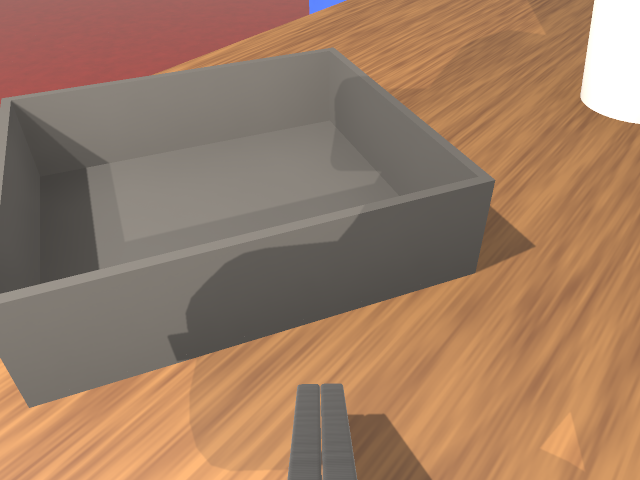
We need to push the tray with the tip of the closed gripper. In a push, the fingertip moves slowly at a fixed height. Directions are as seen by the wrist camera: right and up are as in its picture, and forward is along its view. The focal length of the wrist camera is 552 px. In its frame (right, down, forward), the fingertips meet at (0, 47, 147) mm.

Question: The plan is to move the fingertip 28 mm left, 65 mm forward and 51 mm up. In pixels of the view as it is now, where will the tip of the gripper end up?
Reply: (247, 229)

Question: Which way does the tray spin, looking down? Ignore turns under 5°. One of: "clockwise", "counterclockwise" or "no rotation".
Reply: no rotation
